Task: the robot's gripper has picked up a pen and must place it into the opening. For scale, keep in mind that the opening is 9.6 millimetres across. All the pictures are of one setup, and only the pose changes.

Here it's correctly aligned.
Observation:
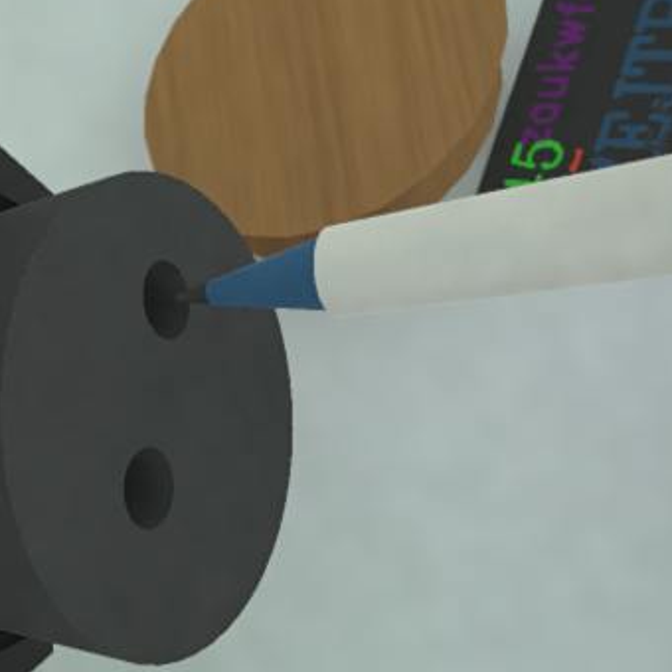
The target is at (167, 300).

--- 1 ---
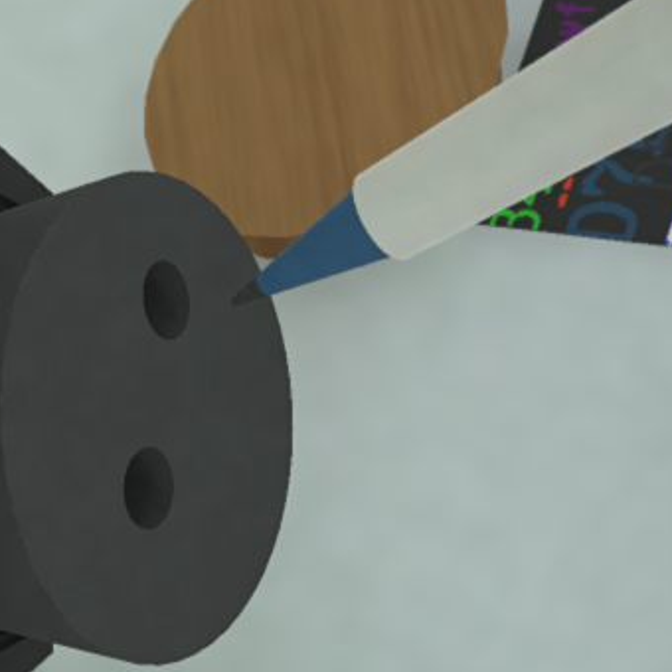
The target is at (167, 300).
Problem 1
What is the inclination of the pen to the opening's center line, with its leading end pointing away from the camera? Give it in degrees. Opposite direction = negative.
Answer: +5
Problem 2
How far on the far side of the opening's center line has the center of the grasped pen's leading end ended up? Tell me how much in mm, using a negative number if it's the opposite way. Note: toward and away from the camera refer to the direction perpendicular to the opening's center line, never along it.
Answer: +1.0
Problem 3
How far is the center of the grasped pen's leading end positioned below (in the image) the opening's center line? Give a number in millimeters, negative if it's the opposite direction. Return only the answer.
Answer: +1.5

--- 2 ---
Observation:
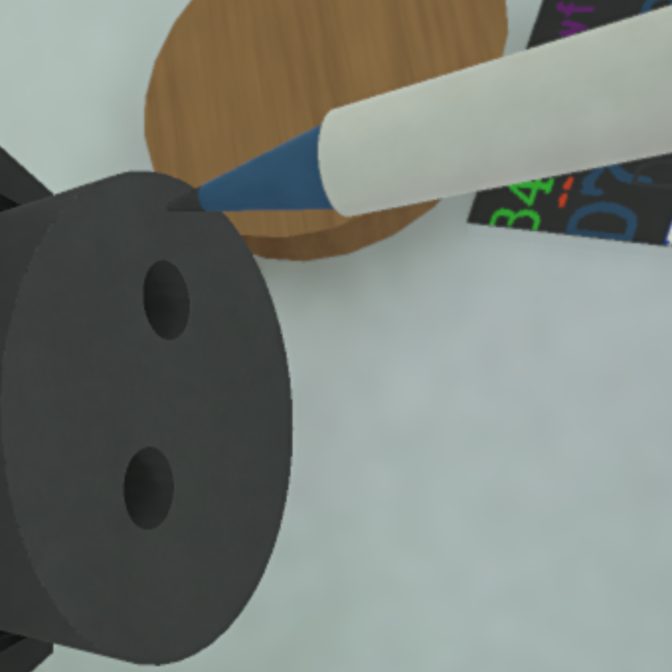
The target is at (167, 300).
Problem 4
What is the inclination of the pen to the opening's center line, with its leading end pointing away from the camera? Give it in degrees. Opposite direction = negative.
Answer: +2
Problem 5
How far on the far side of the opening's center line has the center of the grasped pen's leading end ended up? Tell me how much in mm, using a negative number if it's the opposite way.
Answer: -6.1
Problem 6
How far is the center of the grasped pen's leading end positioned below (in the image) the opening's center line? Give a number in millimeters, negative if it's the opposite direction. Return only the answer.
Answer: -10.0

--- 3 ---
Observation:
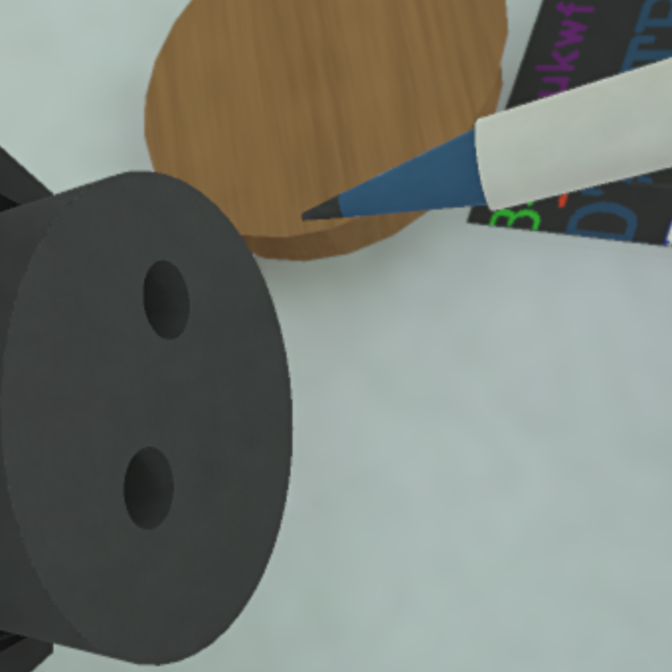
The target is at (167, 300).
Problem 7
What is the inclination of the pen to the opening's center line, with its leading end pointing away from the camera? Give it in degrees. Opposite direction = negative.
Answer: -5
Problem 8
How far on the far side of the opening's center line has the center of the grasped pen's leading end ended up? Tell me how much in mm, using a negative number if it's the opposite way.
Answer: +10.9
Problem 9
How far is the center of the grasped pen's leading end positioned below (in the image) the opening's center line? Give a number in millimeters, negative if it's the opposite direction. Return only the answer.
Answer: -6.4

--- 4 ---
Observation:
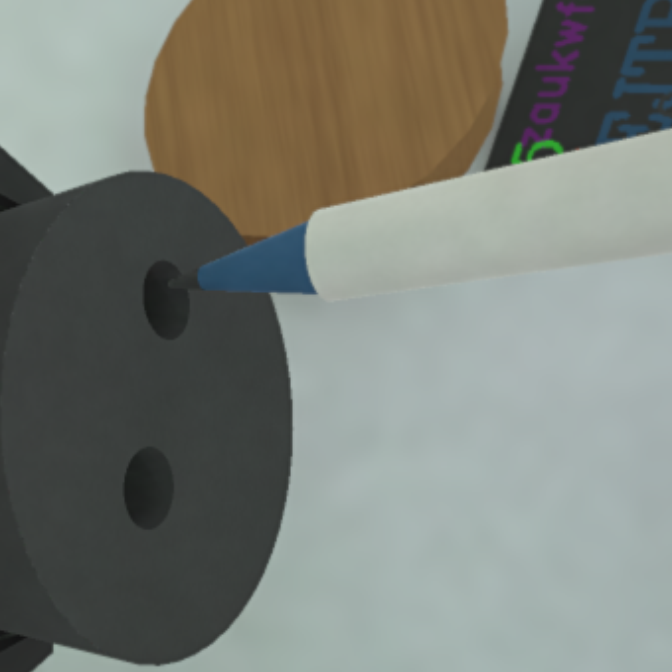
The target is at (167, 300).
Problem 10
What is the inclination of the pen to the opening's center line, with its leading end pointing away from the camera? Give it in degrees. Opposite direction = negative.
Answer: 0
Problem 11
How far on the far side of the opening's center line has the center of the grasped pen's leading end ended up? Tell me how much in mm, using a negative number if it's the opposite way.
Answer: -0.7
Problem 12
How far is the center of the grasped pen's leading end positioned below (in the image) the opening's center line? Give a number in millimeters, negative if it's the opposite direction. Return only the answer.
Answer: -1.8

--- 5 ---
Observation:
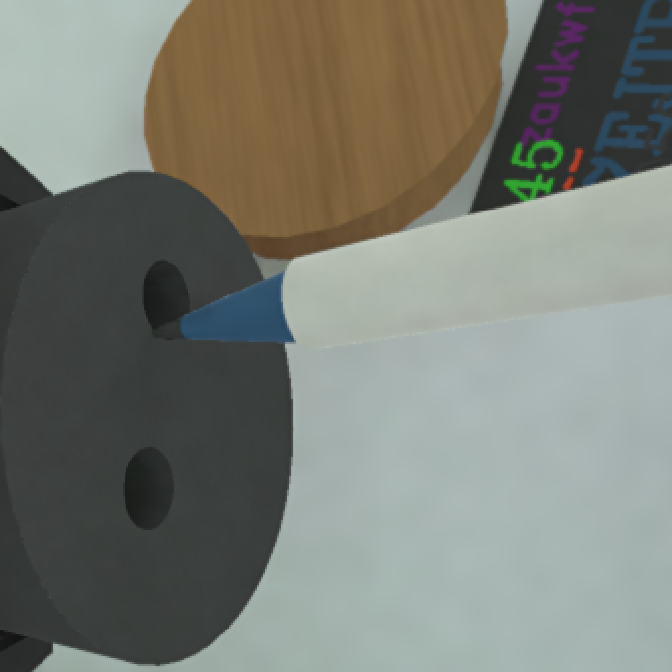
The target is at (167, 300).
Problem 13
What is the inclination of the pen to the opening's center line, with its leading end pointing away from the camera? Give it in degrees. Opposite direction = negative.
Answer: +2
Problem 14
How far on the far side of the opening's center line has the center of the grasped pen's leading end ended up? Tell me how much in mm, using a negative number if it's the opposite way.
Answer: -3.6
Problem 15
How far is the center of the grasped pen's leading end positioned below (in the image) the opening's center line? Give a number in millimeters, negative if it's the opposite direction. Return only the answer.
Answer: +3.7
